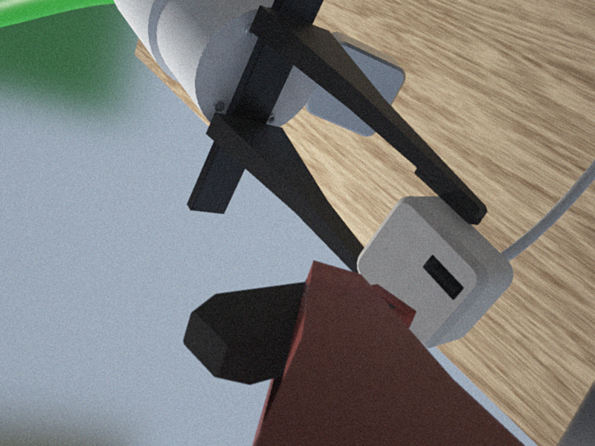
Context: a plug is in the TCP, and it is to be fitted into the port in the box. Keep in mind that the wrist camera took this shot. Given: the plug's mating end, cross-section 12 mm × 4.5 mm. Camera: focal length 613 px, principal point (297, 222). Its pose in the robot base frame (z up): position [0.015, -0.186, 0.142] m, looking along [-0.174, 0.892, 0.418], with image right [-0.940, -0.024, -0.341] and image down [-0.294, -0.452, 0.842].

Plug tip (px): (393, 305)
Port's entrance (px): (442, 277)
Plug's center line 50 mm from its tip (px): (217, 341)
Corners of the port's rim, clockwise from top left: (432, 254), (464, 287), (453, 300), (422, 266)
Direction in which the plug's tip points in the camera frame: [0.70, -0.02, 0.71]
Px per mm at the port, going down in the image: 3.9
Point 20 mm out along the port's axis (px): (397, 284)

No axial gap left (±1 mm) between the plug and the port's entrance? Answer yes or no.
No
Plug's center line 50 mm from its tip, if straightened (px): (217, 341)
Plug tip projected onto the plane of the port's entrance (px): (451, 293)

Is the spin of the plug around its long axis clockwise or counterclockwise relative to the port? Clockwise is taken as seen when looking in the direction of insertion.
Counterclockwise

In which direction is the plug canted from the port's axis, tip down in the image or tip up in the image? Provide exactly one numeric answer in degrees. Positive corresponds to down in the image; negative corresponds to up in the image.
0

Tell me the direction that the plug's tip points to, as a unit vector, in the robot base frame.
[-0.78, 0.63, 0.04]

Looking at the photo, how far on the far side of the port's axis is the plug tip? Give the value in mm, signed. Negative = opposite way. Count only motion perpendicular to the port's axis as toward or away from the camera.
-1.4

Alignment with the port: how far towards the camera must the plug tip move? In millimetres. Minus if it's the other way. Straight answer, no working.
-1.4

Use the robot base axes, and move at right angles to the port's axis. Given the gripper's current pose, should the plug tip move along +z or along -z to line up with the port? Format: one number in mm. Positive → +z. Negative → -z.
-2.1

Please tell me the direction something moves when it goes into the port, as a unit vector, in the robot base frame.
[-0.78, 0.63, 0.04]
